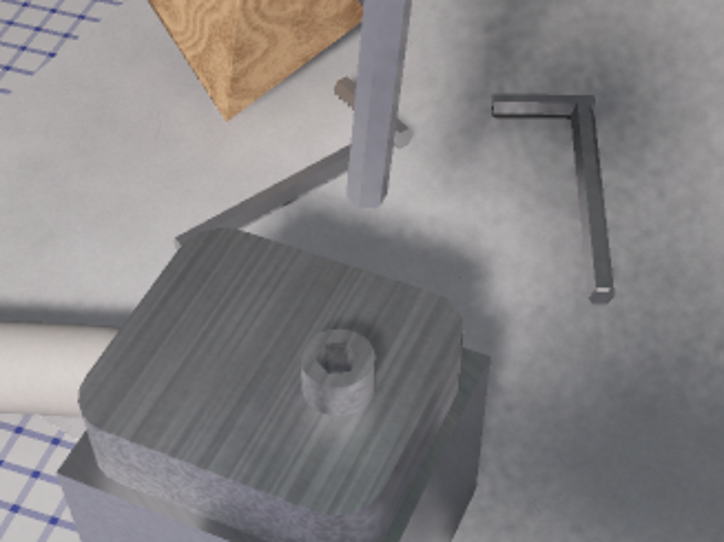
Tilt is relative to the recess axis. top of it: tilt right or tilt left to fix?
left

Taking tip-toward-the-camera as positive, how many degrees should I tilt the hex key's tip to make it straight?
2 degrees

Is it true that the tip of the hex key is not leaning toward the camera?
Yes

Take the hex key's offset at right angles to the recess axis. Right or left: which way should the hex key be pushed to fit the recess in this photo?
It should be pushed to the left.

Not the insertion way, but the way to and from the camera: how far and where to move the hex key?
13 mm closer to the camera

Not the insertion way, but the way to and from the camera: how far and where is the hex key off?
13 mm too far from the camera

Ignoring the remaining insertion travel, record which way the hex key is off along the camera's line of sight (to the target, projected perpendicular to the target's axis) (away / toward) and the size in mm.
Away, 13 mm
